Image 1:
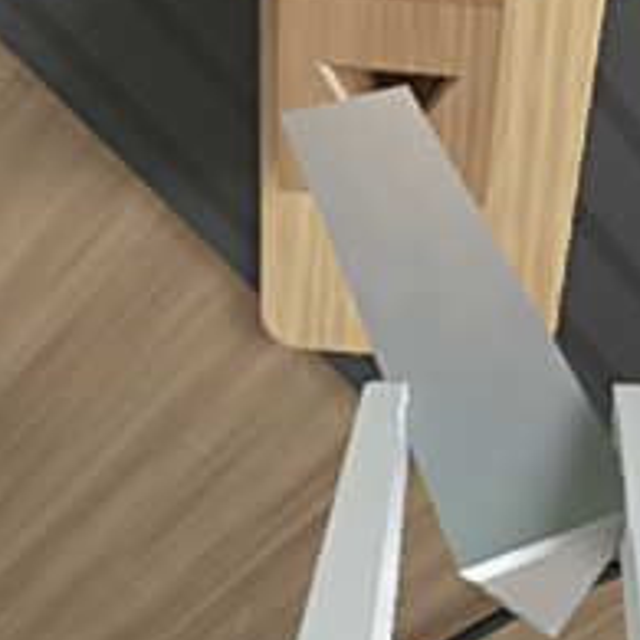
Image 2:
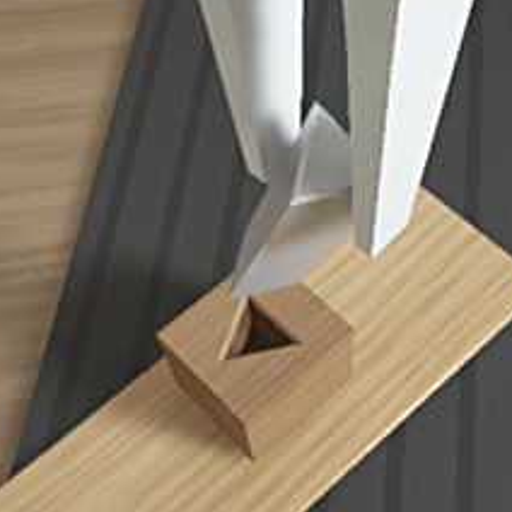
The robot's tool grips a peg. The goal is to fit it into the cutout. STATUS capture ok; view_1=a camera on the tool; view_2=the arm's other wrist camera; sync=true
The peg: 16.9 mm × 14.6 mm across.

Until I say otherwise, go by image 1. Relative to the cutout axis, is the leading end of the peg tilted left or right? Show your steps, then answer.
Leading end at [345, 126]
50 mm back along its center line: [485, 426]
If it were straight, that would be at [269, 437]
The difference has a component of 211.2 px right
At about 10.66 px/mm, that's 211.2 / 10.66 = 19.8 mm
Its rear end leans asin(19.8 / 50) = 23° that way, so its leading end points left
Answer: left
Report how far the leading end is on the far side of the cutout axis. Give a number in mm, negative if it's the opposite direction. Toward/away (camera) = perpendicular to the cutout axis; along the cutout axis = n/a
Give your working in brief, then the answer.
Image 1: leading end at [345, 126], cutout at [386, 104]
Image 2: leading end at [256, 271], cutout at [255, 331]
Let g be the gap along the axis, d the offset away from image 1's camera, and s the offset to the right in image 1
s ≈ -5.0 mm
In image 1 it looks 3.8 mm out along the axis: 0.56 g + 0.83 d + 0.02 s = 3.8
In image 2 it looks 13.2 mm out along the axis: 0.48 g - 0.37 d - 0.79 s = 13.2
Solving: g = 15.1 mm, d = -5.5 mm
Answer: -5.5
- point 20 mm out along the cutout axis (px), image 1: [370, 189]
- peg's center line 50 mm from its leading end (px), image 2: [309, 197]
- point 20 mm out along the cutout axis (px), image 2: [247, 287]
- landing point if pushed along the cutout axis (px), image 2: [262, 305]
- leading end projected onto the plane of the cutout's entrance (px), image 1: [359, 67]
